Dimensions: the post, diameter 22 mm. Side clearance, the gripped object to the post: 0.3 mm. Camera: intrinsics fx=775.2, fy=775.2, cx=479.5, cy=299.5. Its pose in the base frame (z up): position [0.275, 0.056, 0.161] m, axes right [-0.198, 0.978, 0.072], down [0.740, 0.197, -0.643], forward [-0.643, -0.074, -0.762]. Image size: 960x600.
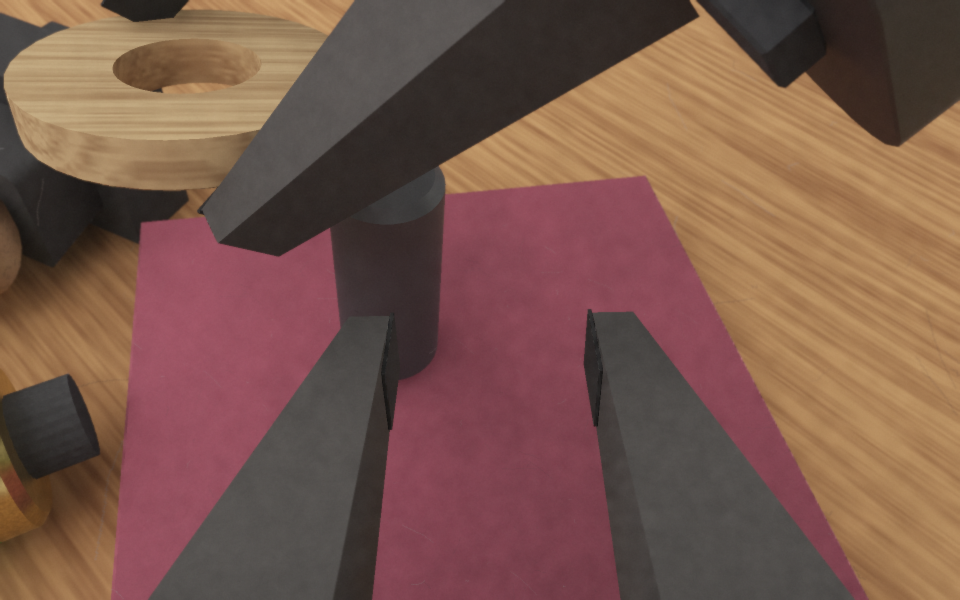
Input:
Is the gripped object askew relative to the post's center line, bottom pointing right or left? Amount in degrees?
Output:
Left, 3°
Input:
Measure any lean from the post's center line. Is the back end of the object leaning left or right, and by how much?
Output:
Right, 3°
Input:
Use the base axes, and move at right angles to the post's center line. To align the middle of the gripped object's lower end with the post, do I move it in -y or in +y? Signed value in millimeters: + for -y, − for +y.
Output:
-30.3
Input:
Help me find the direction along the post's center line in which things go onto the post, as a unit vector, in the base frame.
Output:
[0.00, 0.00, -1.00]
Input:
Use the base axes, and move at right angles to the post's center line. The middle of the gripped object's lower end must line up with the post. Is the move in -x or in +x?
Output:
-x
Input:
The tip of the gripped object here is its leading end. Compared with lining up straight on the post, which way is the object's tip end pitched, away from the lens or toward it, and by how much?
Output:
Toward the lens, 11°
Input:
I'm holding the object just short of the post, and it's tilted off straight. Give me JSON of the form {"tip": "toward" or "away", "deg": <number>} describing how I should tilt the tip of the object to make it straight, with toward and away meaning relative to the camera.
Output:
{"tip": "away", "deg": 11}
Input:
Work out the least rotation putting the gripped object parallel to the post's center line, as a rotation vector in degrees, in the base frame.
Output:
[-2, 11, 0]
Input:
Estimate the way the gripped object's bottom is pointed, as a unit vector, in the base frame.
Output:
[0.20, 0.03, -0.98]
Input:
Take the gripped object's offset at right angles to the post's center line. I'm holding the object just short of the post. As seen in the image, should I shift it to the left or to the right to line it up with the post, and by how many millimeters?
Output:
To the right, 30.5 mm
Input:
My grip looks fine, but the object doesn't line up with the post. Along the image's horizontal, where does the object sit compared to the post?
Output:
To the left of it.
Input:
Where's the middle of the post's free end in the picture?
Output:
(385, 174)
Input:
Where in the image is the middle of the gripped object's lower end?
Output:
(196, 110)
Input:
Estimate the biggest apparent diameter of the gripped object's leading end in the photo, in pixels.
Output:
334 px
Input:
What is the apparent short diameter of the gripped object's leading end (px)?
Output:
139 px
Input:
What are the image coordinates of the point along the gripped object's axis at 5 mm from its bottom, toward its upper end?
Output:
(191, 81)
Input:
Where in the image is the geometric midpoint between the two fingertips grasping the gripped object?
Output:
(176, 112)
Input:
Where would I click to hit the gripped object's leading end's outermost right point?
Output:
(354, 105)
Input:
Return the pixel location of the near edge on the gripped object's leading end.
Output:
(192, 190)
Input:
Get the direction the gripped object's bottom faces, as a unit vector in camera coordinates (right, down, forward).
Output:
[-0.08, 0.78, 0.62]
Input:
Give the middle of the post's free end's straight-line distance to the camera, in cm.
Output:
14.4 cm
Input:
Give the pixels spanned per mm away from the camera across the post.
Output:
3.7
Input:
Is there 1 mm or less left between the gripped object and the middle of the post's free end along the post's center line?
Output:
No
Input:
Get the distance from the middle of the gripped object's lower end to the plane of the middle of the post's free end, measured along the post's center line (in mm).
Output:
12.6 mm
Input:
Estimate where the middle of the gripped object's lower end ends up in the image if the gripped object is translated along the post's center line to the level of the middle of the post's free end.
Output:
(210, 168)
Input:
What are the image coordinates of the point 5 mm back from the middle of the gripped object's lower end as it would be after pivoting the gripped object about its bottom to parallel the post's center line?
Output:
(189, 84)
